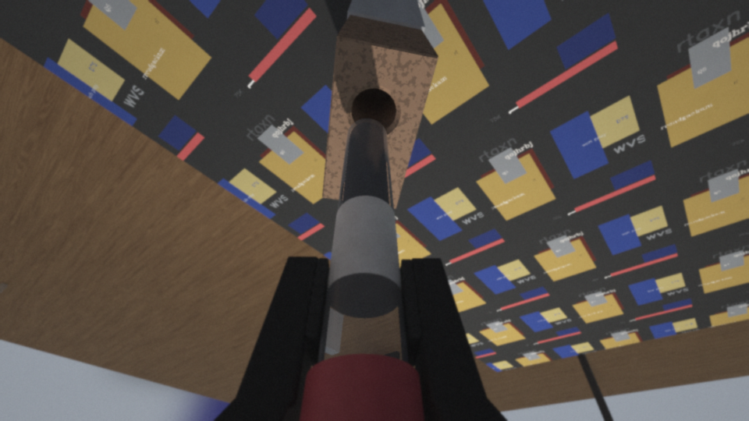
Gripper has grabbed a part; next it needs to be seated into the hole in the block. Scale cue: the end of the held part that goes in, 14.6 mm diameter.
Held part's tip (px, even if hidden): (367, 136)
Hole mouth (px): (373, 113)
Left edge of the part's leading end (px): (349, 135)
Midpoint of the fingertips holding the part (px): (364, 276)
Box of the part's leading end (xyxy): [349, 119, 384, 152]
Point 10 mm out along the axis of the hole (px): (373, 123)
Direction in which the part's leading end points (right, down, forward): [-0.01, -0.63, 0.77]
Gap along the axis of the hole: 8 mm
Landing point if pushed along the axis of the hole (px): (367, 127)
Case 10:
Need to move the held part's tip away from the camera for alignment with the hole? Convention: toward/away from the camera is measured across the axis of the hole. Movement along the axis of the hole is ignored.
No
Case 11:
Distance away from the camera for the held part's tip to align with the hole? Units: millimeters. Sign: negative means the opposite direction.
-6
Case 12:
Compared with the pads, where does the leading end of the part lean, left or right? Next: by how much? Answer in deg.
0°
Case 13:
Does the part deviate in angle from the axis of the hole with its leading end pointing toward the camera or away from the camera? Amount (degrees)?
1° toward
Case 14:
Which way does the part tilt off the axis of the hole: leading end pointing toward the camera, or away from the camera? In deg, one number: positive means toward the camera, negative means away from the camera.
1
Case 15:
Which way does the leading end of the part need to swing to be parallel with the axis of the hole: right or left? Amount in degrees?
2° right
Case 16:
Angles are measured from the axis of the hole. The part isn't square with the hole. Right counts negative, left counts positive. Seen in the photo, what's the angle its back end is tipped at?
-2°
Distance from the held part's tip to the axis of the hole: 6 mm
